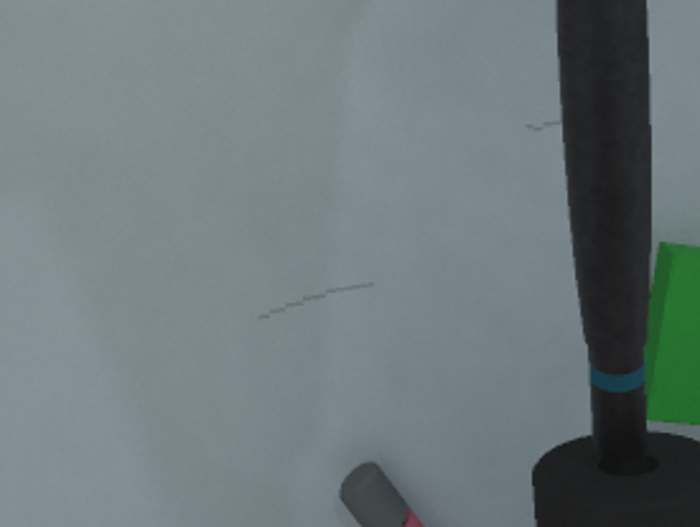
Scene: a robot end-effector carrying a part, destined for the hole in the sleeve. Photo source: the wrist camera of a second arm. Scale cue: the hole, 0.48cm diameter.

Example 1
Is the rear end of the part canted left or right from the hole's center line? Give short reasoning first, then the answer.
Tip at [620, 445]
30 mm back along its center line: [603, 65]
If it were straight, that would be at [586, 54]
The difference has a component of 15.5 px right
At about 13.32 px/mm, that's 15.5 / 13.32 = 1.2 mm
Its rear end leans asin(1.2 / 30) = 2° that way, so its tip points left
=> right
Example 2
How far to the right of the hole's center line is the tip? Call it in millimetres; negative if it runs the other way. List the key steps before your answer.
Tip at [620, 445], hole at [628, 463]
Gap along the axis ≈ 1.8 mm
Pushed straight in, it lands at [622, 469]
Its miss has a component of 6.5 px left
Scale that way ≈ 13.06 px/mm
Offset = 6.5 / 13.06 = 0.5 mm
=> -0.5
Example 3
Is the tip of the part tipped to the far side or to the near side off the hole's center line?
far side
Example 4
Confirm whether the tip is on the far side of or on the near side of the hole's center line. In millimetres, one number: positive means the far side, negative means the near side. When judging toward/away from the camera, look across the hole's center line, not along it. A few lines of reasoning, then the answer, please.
Tip at [620, 445], hole at [628, 463]
Gap along the axis ≈ 1.8 mm
Pushed straight in, it lands at [622, 469]
Its miss has a component of 6.4 px to the near side
Scale that way ≈ 5.06 px/mm
Offset = 6.4 / 5.06 = 1.3 mm
=> -1.3
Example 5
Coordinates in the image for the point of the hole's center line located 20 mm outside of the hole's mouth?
[605, 202]
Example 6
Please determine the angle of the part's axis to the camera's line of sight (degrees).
55°
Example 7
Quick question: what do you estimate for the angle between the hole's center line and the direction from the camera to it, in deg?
70°
